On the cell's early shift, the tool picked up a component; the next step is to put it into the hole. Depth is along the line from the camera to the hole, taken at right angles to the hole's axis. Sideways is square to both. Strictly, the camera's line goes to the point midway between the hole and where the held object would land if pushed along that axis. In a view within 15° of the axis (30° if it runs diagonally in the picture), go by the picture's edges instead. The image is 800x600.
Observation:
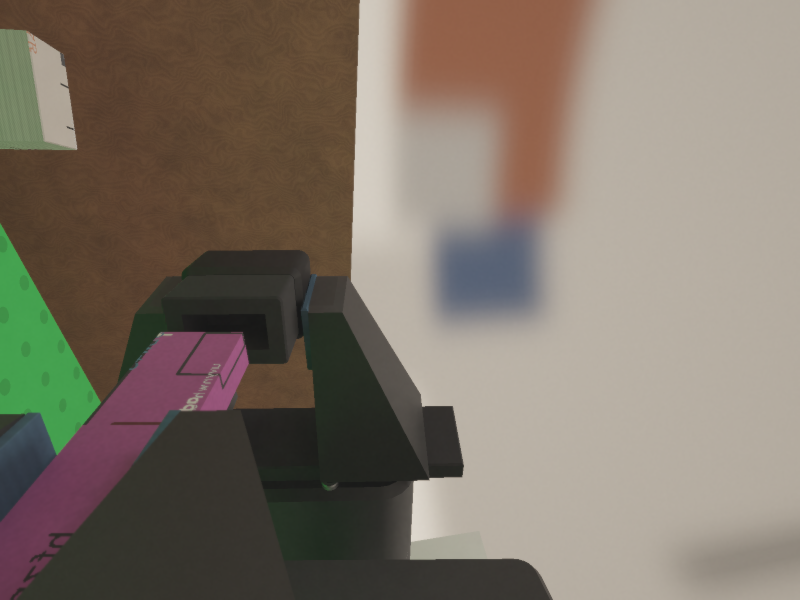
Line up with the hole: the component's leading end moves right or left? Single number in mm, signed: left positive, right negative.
-2
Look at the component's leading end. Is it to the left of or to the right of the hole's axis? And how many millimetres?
2 mm left
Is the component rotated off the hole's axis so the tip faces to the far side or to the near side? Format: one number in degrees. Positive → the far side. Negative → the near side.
-5
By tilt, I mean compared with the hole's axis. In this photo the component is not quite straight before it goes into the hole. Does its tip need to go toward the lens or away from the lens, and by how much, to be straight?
Away from the lens, 5°
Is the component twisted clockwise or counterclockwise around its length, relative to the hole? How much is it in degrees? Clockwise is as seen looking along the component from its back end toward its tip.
0 deg
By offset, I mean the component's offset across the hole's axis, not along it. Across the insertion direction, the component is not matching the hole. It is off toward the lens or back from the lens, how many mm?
Back from the lens, 3 mm.
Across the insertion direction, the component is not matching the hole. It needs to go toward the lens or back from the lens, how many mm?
Toward the lens, 3 mm.
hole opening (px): [226, 332]
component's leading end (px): [206, 347]
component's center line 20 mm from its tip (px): [159, 419]
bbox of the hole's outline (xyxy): [181, 313, 269, 350]
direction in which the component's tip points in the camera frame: [0.00, -0.48, 0.88]
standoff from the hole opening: 4 mm
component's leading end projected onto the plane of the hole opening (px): [213, 337]
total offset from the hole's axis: 3 mm
